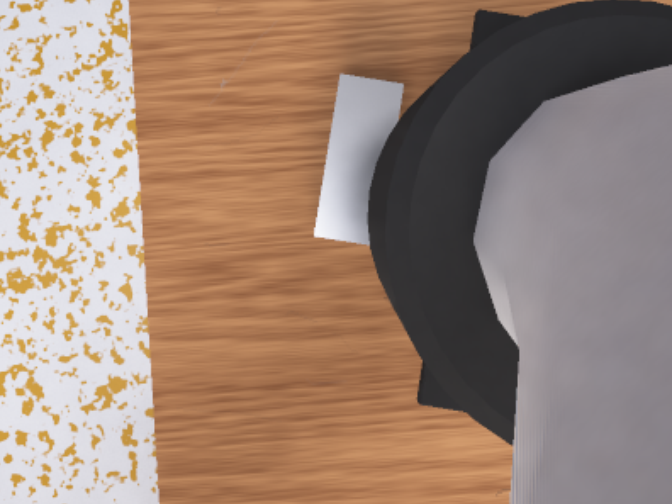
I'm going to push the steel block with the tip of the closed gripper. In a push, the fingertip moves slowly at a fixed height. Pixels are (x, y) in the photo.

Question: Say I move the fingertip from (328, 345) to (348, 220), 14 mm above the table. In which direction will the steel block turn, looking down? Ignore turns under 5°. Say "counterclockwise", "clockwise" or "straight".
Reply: straight
